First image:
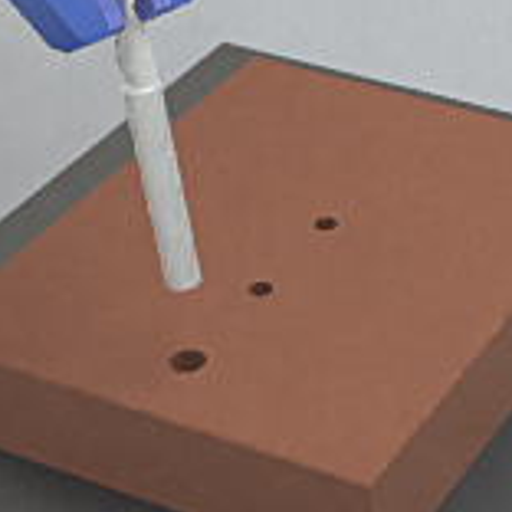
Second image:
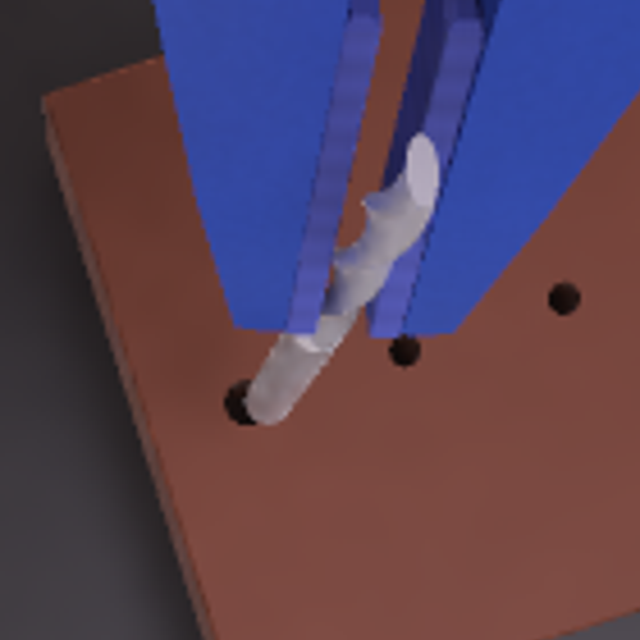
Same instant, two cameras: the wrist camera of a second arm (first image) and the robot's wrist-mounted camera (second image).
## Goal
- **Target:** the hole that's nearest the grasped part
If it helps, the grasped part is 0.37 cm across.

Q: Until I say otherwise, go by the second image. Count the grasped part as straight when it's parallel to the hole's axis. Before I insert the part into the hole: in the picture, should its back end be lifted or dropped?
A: Dropped
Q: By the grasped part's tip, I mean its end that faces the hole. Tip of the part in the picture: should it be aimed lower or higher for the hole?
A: higher
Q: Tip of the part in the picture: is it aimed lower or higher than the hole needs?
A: lower
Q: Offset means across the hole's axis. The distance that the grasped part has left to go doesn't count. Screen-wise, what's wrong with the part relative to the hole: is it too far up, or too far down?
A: It's too far down on the screen.
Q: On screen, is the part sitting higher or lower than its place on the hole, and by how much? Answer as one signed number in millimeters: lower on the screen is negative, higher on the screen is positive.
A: -1.2 mm
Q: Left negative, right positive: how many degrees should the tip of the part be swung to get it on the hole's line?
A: 2.3°
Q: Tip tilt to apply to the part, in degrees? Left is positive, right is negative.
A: -2.3°
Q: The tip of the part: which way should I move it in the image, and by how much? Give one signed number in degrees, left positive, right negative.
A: -2.3°
